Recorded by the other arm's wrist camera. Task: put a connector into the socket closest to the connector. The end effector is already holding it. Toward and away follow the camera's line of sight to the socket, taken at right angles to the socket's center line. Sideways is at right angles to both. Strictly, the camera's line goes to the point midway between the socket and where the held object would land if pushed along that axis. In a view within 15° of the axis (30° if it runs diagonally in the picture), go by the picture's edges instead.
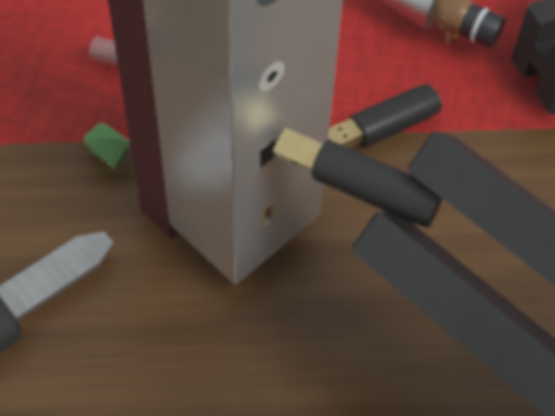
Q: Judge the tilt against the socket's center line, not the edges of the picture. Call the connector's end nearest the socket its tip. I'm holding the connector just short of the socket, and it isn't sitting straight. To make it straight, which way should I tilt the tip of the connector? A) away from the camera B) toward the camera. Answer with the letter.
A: A

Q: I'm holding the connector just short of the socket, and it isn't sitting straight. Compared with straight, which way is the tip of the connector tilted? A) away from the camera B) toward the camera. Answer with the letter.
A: B

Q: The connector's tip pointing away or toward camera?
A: toward

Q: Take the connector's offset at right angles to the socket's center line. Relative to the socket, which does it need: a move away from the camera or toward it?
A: away

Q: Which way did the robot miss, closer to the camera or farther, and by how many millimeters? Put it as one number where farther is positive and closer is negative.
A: -3.4 mm

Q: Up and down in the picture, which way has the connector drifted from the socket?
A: Up

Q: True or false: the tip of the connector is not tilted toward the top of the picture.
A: True

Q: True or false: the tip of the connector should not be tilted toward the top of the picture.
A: False

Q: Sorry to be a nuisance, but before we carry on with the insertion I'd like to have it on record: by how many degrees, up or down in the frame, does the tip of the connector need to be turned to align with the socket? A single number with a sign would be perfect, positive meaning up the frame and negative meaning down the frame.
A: +15.4°
